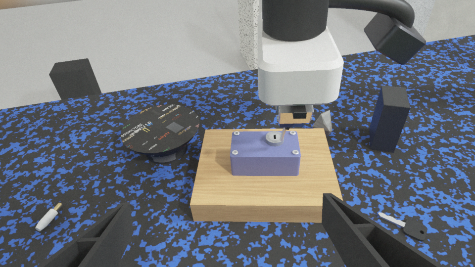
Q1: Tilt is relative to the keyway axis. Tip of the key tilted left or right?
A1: Left
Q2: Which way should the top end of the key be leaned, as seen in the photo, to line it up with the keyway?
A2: Left
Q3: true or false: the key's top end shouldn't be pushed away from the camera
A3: false
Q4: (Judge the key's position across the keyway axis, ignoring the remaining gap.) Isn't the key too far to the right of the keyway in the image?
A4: Yes
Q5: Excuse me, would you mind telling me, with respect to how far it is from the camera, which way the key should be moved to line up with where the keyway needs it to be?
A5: Farther from the camera
